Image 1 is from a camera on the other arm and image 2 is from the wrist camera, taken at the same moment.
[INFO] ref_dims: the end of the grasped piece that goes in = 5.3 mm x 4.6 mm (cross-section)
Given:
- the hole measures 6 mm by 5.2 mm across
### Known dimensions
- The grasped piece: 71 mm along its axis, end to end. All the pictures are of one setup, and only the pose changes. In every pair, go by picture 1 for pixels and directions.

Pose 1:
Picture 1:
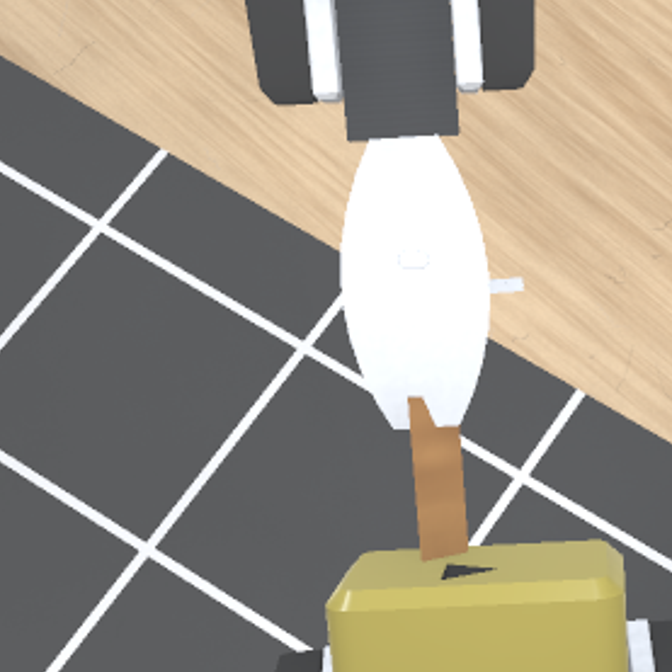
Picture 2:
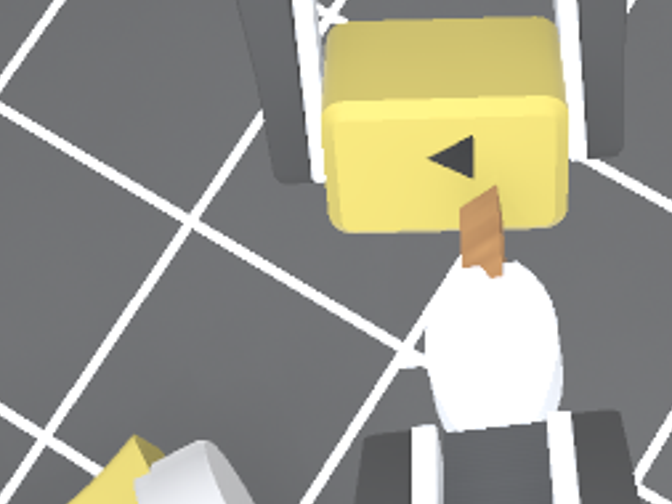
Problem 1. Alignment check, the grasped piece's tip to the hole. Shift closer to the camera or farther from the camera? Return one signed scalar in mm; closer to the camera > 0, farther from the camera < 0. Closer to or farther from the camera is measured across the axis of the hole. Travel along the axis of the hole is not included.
6.5
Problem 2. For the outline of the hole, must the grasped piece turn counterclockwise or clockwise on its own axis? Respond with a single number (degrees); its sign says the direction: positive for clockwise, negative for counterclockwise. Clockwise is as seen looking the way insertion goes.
7
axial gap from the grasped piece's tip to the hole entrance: 0.2 mm

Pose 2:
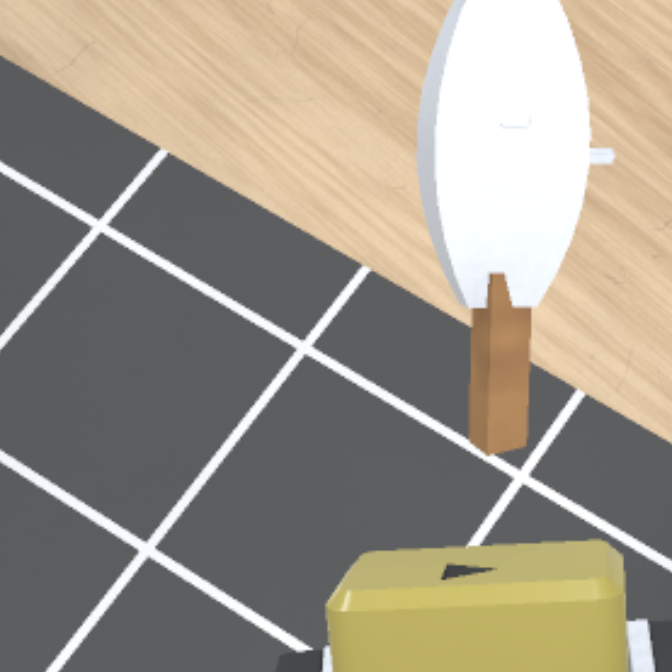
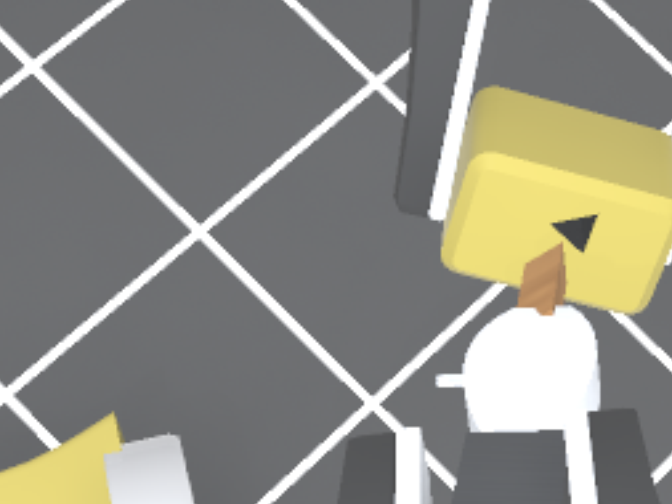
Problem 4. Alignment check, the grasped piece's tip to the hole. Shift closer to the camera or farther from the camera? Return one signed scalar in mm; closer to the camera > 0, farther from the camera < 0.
-2.4
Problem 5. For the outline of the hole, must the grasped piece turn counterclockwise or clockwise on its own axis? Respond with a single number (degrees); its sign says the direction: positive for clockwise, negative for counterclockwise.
22
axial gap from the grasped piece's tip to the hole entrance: 11.5 mm

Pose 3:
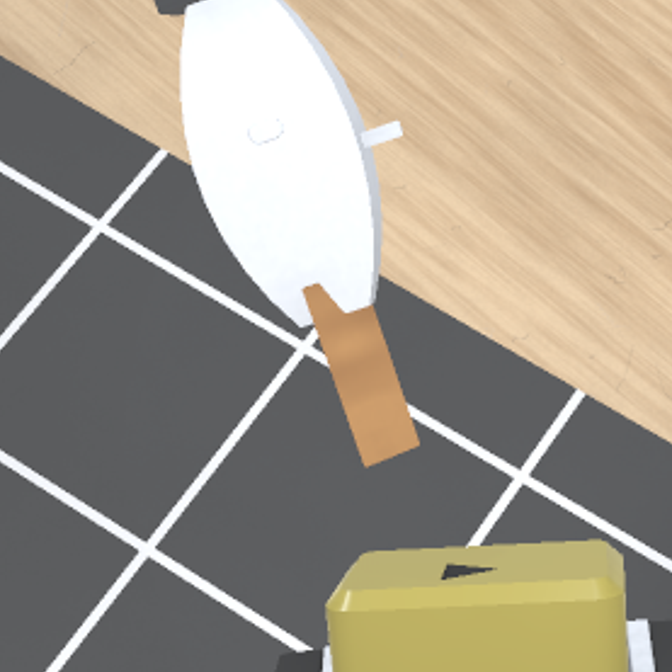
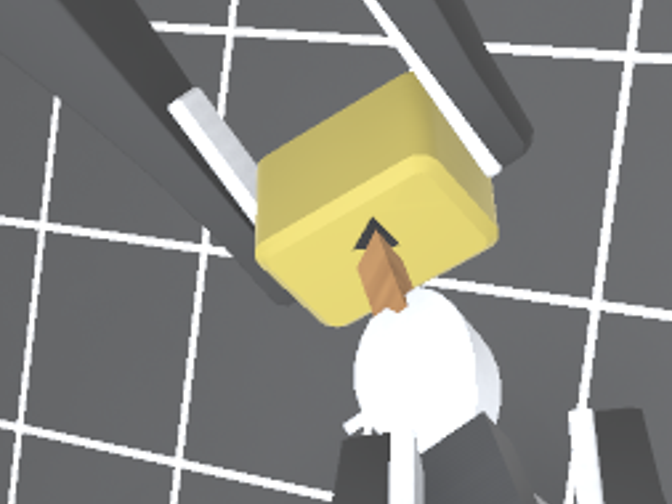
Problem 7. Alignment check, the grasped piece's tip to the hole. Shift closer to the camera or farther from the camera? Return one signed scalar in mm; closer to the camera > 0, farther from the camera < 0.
-6.2
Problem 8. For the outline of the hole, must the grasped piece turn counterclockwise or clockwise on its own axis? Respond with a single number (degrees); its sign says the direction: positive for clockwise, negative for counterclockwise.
-2
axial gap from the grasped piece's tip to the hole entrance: 12.2 mm

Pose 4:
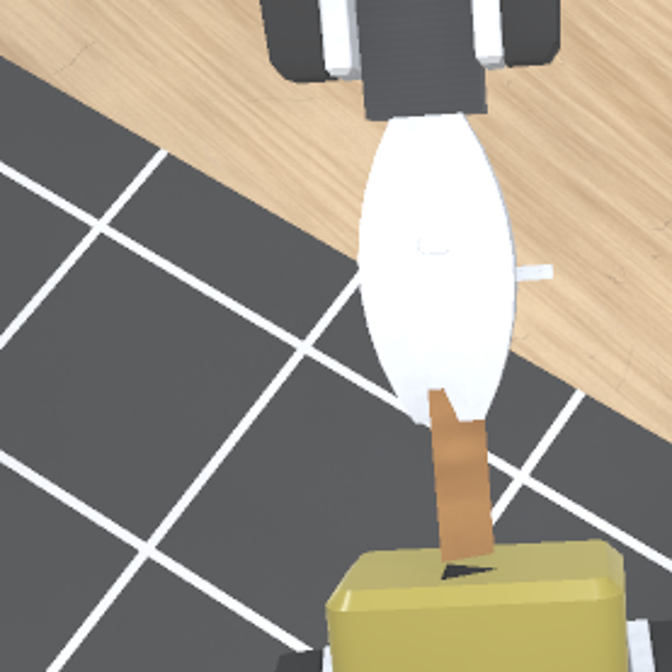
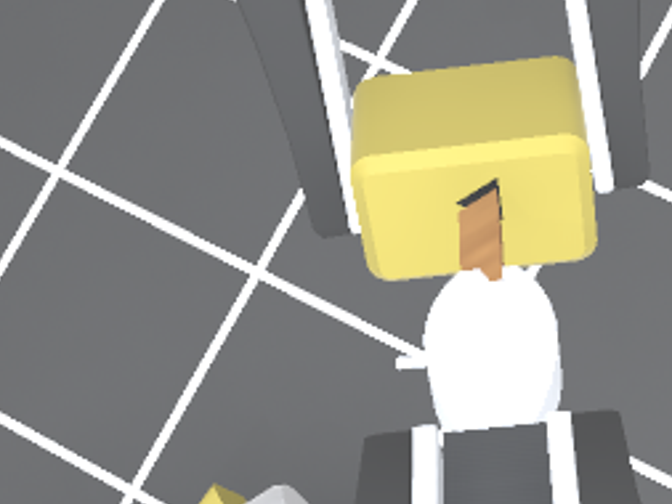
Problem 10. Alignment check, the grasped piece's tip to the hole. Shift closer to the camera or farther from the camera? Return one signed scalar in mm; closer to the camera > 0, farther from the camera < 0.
0.0
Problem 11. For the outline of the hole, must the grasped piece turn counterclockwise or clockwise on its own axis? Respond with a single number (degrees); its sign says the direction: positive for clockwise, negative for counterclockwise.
0
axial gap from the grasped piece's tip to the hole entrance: 1.5 mm

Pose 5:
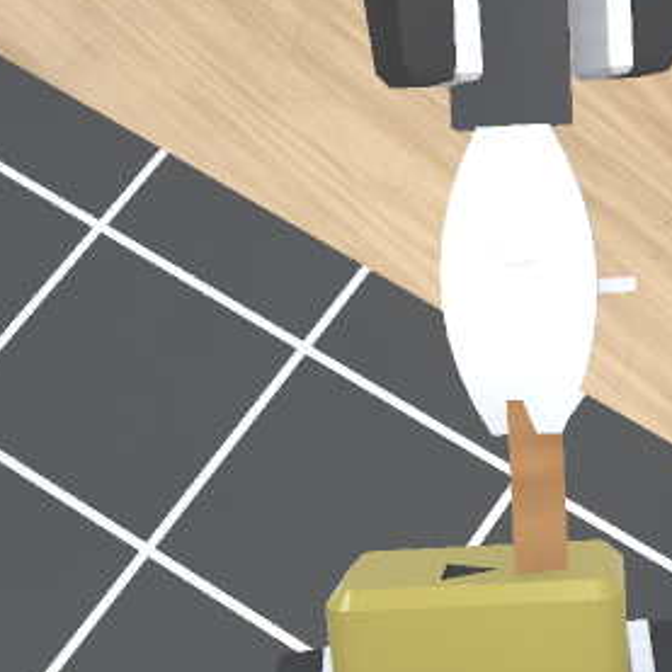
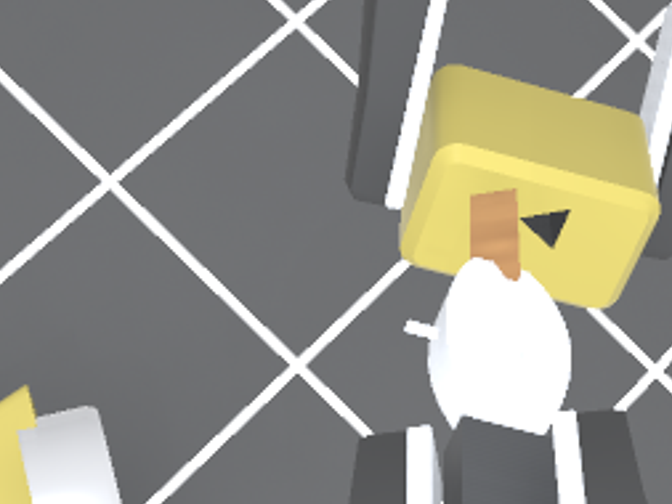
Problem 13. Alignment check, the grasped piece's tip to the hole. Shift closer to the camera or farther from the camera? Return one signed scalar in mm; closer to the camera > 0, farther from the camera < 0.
-2.0
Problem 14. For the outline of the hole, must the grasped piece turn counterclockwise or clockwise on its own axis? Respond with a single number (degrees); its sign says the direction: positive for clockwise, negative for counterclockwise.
-2
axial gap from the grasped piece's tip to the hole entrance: 0.2 mm

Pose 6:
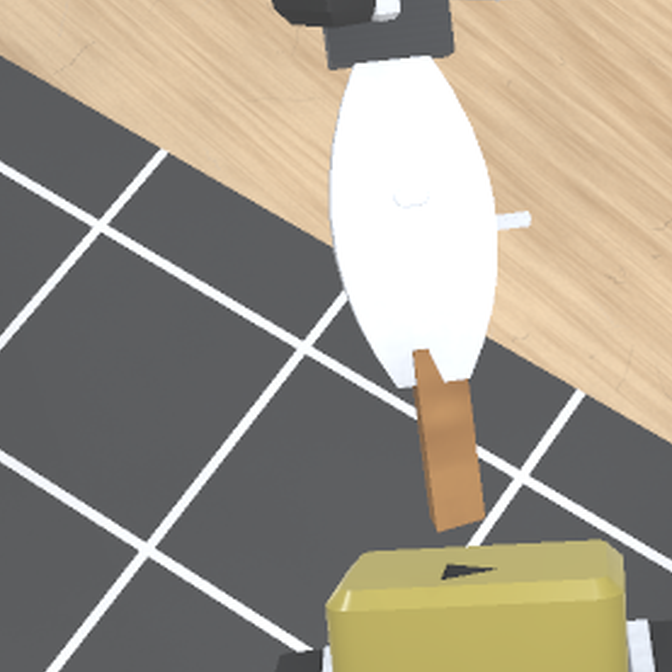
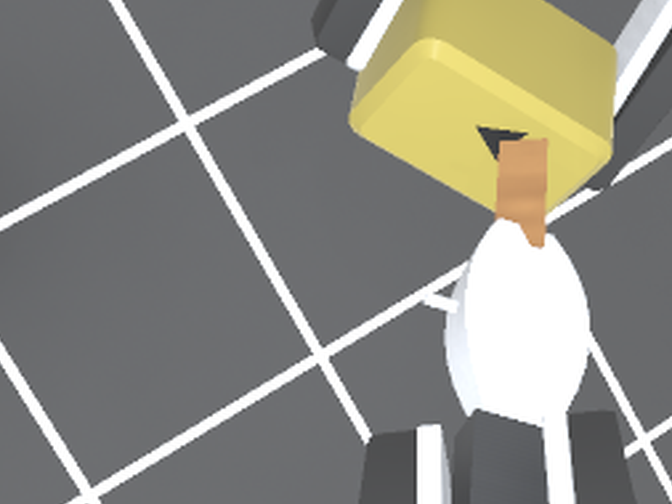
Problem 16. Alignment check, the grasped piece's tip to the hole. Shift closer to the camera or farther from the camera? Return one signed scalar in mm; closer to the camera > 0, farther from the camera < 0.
-5.3
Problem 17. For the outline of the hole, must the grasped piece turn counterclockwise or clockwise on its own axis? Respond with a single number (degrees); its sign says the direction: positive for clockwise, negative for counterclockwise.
13
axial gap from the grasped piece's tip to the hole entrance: 5.6 mm
